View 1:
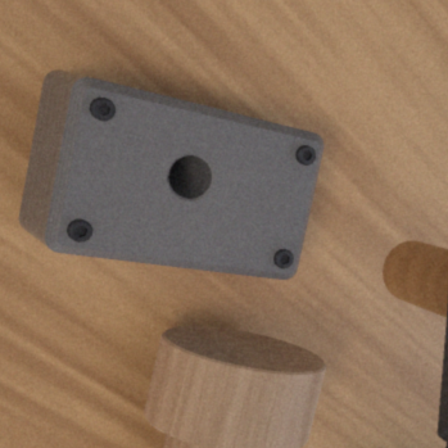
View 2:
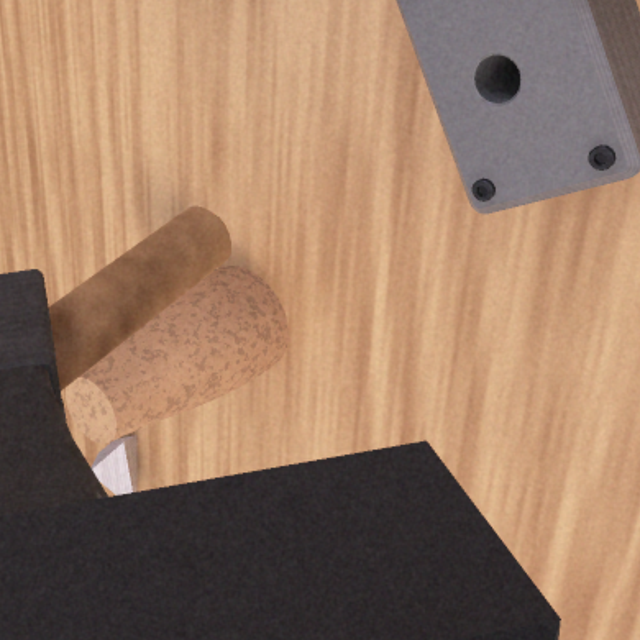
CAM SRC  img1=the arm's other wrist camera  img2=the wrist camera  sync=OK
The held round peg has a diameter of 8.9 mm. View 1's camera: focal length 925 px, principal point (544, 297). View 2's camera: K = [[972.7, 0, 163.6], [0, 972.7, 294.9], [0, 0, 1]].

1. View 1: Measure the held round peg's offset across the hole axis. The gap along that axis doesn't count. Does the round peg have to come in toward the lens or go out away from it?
out
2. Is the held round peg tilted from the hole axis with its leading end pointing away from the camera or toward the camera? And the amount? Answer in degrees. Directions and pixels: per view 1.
9° away
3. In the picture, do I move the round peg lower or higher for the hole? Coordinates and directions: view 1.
Move it higher in the picture.
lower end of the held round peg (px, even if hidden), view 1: (407, 269)
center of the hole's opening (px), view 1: (191, 177)
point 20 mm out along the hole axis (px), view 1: (229, 192)
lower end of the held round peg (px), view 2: (210, 231)
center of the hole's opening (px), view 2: (496, 79)
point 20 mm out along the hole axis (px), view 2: (445, 104)
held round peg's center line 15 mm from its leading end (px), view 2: (137, 286)
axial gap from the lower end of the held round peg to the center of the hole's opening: 87.3 mm
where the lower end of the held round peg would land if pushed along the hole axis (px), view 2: (500, 87)
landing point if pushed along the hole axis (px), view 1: (183, 177)
